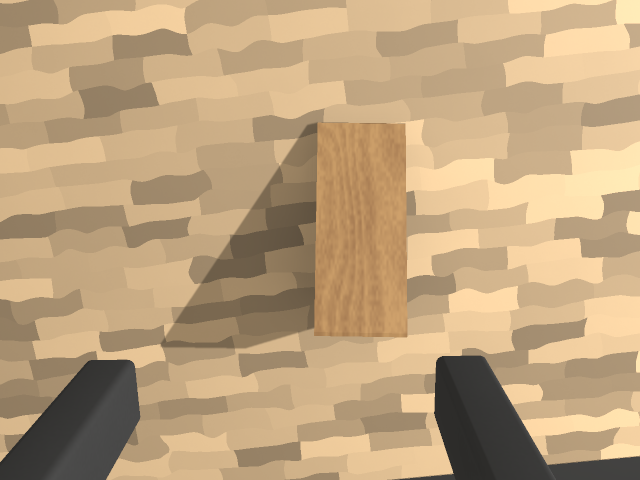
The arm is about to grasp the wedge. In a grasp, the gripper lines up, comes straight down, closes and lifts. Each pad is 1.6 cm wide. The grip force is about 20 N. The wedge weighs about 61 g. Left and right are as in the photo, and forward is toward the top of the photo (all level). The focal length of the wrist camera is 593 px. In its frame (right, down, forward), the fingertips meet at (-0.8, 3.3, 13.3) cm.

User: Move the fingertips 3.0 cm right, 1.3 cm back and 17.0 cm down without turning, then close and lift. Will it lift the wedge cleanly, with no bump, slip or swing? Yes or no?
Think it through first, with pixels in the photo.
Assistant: Open fingertips: (303, 246) and (433, 245)
Their height above the table: 1.2 cm
Way in: clear.
The fingers overlap it by 2.2 cm from their tips.
Width at the pads: 4.2 cm
Once gripped, the pads press on it head-on.
Weight: about 61 g
Center of mass: (359, 250), 0.1 cm horizontally from the middle of where it's gripped
The pads can hold that.
Answer: Yes

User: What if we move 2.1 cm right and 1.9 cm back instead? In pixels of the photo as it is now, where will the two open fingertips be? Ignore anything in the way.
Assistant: (235, 463) and (520, 461)
